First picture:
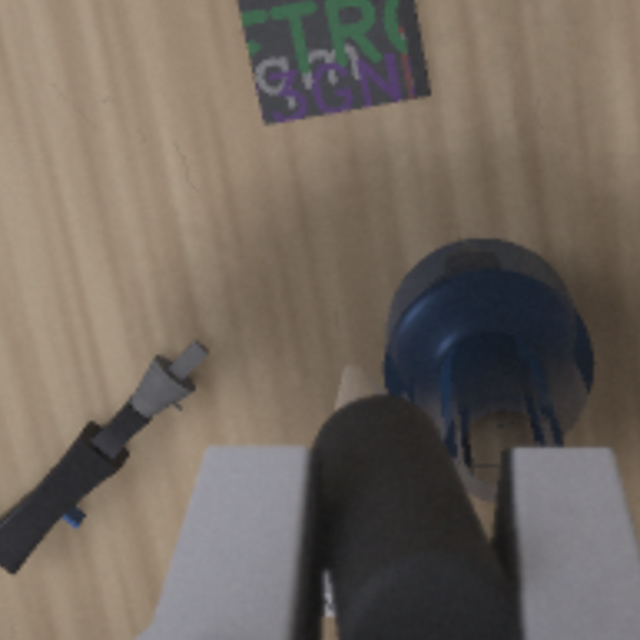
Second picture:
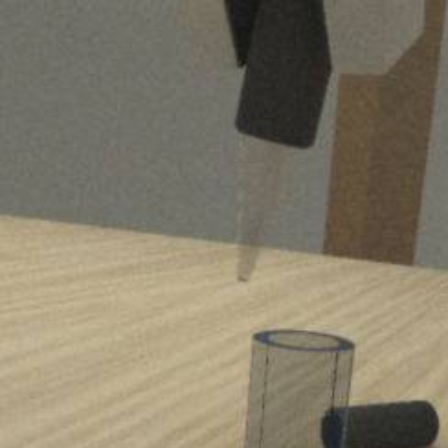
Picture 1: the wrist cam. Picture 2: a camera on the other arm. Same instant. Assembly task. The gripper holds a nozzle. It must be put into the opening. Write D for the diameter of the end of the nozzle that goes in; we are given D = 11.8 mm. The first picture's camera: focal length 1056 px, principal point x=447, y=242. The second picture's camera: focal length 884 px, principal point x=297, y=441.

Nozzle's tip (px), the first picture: x=352, y=372
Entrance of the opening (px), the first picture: x=503, y=448
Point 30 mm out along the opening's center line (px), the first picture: x=523, y=555
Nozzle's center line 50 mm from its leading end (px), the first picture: x=407, y=556
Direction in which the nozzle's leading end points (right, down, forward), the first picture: [-0.19, -0.23, 0.95]
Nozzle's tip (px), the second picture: x=242, y=279
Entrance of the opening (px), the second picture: x=303, y=340
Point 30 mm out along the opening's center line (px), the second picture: x=320, y=161
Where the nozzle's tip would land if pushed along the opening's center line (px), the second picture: x=240, y=311
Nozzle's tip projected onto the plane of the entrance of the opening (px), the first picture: x=354, y=356
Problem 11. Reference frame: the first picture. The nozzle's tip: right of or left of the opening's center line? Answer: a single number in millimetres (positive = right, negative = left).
-22
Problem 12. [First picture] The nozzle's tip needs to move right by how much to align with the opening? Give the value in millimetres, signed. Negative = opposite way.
+22
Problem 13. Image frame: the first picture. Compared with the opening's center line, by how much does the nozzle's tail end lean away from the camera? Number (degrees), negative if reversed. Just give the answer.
0
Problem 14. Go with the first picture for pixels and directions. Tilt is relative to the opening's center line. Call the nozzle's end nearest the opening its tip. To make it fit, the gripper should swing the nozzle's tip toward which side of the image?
Right
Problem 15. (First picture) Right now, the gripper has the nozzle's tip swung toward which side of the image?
Left
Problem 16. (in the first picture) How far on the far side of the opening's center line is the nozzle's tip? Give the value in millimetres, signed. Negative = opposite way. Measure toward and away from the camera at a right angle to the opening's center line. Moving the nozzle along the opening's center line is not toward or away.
-16
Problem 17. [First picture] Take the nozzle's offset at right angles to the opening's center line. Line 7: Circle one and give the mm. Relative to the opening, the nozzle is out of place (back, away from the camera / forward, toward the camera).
Forward, toward the camera, 16 mm
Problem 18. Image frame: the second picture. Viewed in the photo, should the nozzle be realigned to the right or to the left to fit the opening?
Right
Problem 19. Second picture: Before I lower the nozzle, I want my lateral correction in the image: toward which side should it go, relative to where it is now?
The right.
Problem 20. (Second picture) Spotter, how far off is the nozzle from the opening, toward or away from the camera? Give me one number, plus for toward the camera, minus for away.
-24 mm
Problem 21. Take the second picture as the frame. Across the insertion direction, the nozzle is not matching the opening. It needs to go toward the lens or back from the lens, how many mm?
Toward the lens, 24 mm.
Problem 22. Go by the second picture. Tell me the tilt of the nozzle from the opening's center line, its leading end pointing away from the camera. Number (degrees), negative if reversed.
+4
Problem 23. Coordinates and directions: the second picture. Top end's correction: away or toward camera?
away
